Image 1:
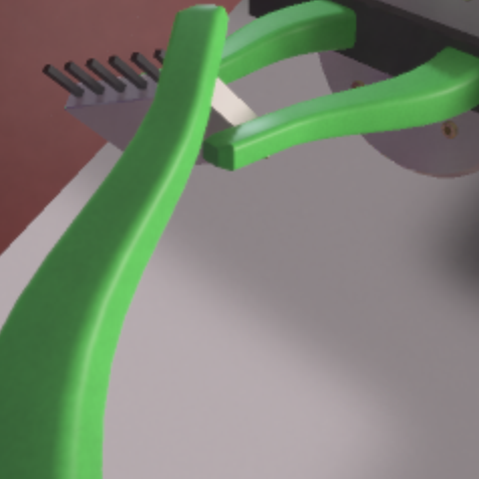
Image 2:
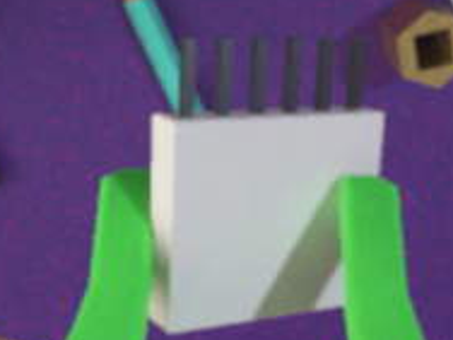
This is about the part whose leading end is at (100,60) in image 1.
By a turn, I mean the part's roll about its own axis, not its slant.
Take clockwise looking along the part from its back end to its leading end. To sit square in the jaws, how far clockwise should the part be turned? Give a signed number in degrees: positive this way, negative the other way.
-29
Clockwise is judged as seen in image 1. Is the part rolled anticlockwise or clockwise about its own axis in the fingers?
anticlockwise
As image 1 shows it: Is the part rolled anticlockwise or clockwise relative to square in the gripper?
anticlockwise
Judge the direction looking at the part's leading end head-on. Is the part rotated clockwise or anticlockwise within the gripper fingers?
anticlockwise
